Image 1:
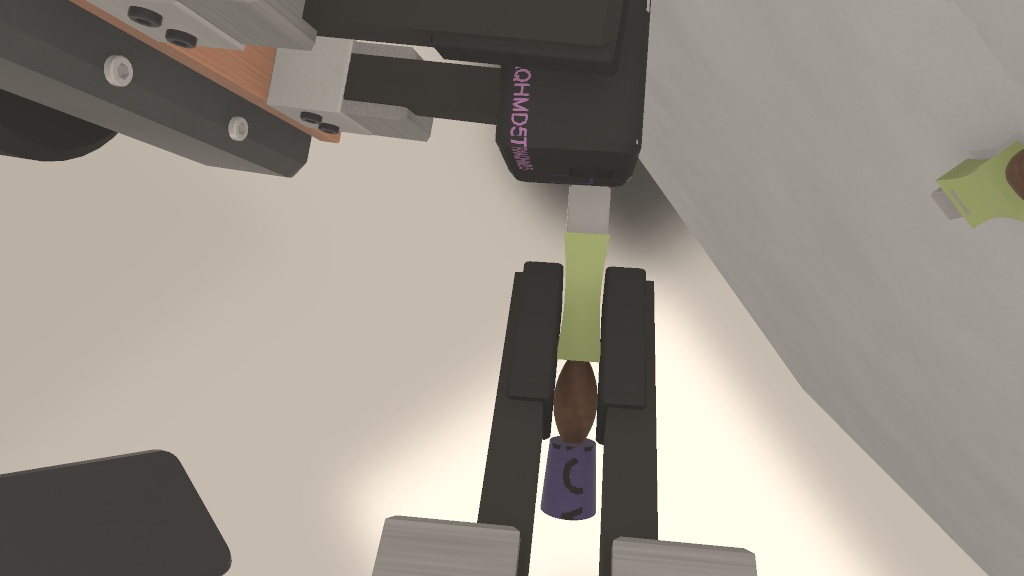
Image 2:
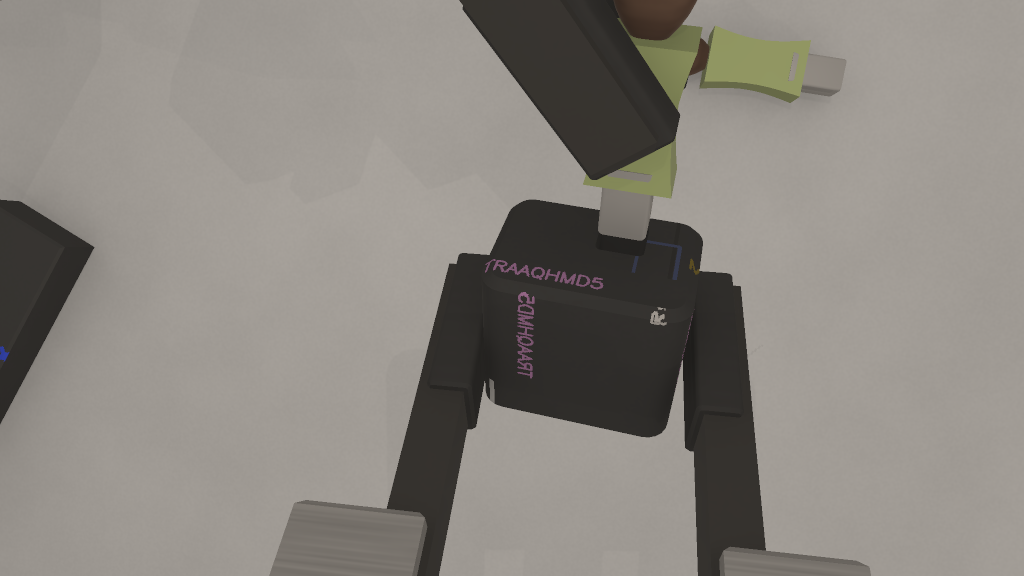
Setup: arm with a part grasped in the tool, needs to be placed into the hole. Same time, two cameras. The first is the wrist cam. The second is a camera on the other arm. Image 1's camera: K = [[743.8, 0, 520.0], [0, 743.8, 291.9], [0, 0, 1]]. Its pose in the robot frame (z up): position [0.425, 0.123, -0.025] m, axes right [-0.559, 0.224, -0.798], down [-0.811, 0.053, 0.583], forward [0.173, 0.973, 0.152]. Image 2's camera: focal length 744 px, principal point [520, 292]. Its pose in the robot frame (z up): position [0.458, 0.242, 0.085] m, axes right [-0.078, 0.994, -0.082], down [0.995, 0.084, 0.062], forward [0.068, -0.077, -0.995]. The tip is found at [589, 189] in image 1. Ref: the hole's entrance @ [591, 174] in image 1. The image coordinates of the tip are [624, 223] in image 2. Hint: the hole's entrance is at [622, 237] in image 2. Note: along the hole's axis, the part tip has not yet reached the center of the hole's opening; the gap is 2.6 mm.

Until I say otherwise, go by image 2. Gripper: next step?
It's lined up and straight, so guide it straight in.

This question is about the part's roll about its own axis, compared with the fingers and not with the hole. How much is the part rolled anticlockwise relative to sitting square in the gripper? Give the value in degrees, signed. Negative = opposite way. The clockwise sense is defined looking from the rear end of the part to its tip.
0
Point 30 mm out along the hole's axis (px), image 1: [578, 350]
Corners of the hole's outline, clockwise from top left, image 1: [569, 168], [613, 170], [611, 179], [570, 177]
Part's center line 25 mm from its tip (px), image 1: [579, 336]
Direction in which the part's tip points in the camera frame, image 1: [0.07, -1.00, 0.04]
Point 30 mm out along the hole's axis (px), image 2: [647, 44]
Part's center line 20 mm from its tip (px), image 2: [640, 100]
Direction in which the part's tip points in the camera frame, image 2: [-0.01, 0.73, 0.68]
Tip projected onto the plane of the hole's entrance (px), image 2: [622, 237]
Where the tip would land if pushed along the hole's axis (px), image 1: [591, 174]

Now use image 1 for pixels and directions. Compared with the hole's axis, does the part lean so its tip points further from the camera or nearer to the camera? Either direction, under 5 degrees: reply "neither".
neither

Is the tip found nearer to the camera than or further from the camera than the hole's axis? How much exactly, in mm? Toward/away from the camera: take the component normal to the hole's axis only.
0 mm
